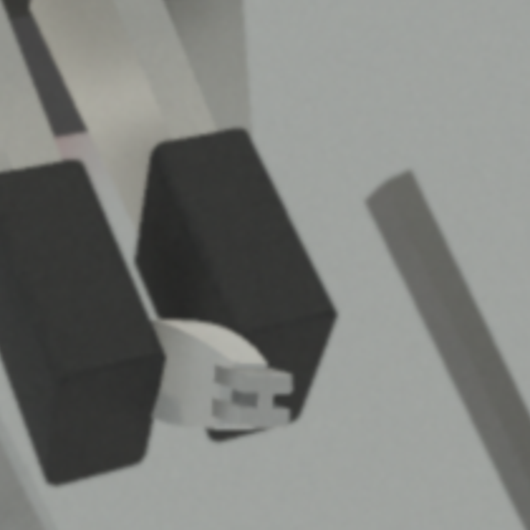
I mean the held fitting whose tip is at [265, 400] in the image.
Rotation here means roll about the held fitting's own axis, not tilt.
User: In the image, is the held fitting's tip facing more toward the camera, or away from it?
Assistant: Toward
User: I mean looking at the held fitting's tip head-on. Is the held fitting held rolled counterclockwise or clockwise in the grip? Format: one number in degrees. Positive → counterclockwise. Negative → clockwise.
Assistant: -16
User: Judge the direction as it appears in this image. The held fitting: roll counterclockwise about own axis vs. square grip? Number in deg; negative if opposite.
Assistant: -16
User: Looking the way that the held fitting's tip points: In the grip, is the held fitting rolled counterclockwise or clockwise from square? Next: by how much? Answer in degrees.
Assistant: Counterclockwise, 16 deg
